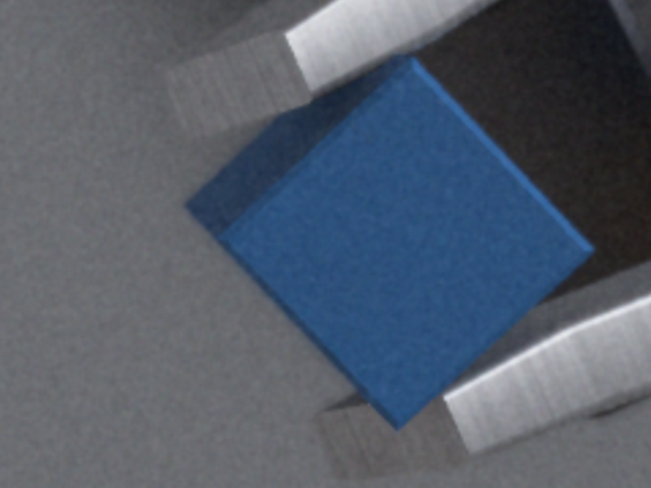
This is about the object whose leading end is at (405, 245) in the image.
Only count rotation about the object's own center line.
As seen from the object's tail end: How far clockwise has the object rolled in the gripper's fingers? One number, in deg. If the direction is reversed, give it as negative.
19

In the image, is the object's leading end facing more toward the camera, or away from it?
Toward
